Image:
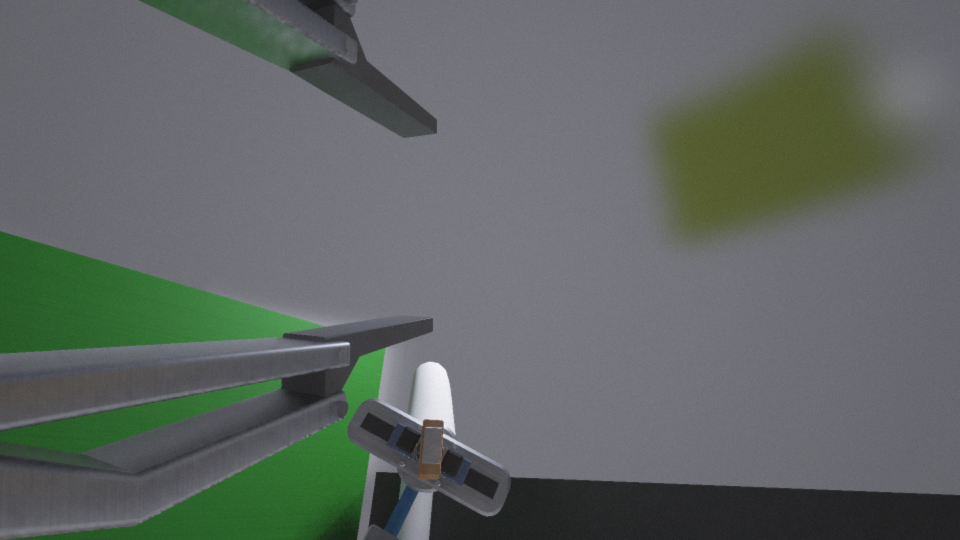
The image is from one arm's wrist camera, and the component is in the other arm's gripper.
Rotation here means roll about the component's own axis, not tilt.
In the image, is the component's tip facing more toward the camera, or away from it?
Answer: Toward

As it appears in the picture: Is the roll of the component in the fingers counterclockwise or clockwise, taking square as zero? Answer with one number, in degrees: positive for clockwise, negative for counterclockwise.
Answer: -24
